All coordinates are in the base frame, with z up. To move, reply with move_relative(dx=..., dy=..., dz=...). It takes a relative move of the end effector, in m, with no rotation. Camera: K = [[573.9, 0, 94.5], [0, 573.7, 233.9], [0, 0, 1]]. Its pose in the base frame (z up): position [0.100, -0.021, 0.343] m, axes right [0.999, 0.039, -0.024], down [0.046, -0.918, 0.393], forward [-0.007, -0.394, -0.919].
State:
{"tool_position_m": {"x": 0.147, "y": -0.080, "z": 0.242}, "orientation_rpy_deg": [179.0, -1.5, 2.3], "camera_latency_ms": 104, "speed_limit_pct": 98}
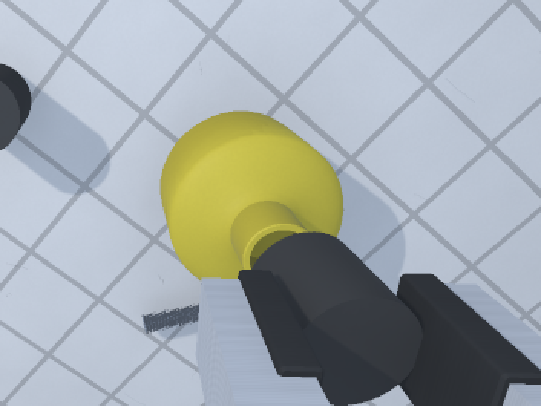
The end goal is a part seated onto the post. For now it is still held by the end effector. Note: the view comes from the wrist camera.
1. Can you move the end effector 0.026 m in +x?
move_relative(dx=0.026, dy=0.000, dz=0.000)
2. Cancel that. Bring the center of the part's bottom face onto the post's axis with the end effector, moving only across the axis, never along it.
move_relative(dx=0.002, dy=-0.005, dz=0.000)
